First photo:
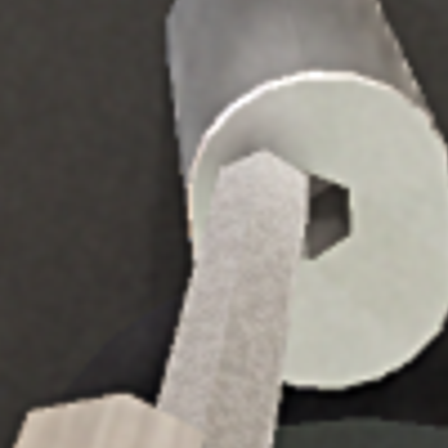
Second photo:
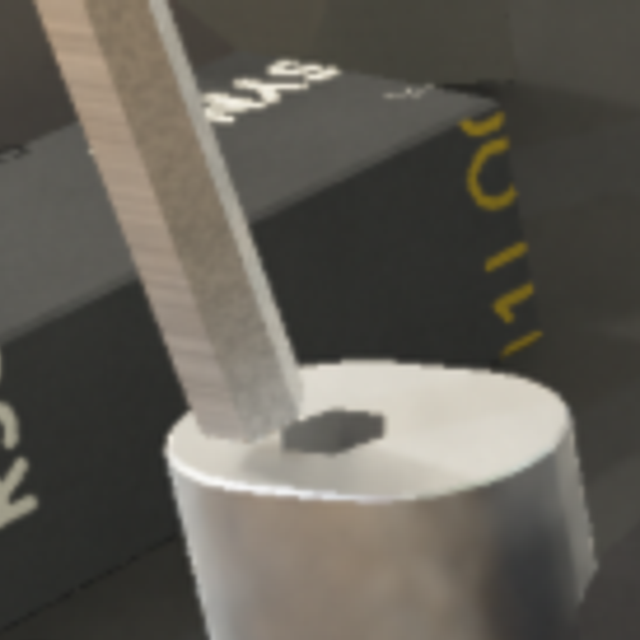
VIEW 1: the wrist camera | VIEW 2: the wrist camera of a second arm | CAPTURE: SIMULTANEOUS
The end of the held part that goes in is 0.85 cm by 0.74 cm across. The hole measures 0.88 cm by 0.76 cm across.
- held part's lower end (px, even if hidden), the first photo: (263,192)
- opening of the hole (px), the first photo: (306,215)
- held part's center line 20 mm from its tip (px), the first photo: (238,316)
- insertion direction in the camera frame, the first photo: [0.00, -0.28, 0.96]
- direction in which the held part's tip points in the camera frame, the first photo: [0.19, -0.28, 0.94]
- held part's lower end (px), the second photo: (255,416)
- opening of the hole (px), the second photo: (332,431)
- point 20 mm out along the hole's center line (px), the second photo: (277,170)
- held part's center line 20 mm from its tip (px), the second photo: (165,176)
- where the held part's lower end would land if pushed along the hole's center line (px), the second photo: (262,447)
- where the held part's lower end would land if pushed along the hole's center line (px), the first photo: (260,180)
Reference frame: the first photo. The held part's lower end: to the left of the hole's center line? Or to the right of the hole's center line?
left
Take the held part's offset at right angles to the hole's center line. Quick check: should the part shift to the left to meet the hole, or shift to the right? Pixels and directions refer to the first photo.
It should shift to the right.
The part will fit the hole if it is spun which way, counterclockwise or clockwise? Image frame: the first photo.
counterclockwise
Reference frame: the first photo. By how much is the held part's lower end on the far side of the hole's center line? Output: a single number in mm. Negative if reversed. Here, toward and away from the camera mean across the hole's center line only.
-4.3
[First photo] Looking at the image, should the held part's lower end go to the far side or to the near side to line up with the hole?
far side
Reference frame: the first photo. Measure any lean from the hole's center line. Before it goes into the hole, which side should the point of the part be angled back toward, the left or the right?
It should be angled back toward the left.
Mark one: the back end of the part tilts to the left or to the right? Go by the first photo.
left
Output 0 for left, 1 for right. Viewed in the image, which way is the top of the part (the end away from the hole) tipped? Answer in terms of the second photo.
0
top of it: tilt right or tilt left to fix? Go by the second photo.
right
